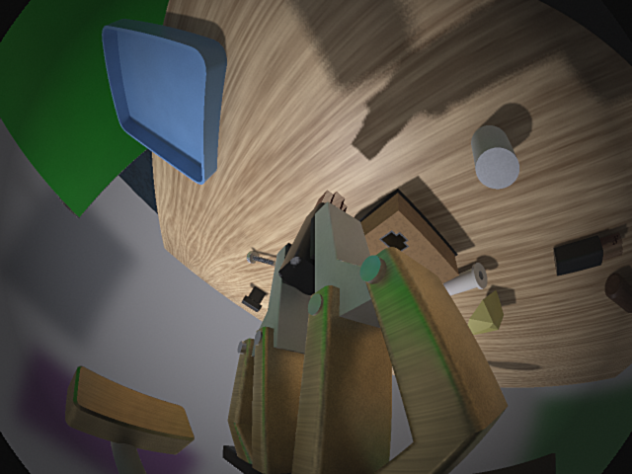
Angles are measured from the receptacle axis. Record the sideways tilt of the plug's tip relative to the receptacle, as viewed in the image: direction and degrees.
Left, 2°

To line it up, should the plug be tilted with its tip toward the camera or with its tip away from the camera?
Tilt it 3° with its tip toward the camera.

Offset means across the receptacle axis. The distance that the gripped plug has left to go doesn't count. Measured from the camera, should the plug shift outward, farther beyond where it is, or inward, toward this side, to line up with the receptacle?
Outward

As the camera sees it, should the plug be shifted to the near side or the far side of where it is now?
the far side

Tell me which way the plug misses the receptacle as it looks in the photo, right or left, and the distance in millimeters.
Left, 32 millimeters
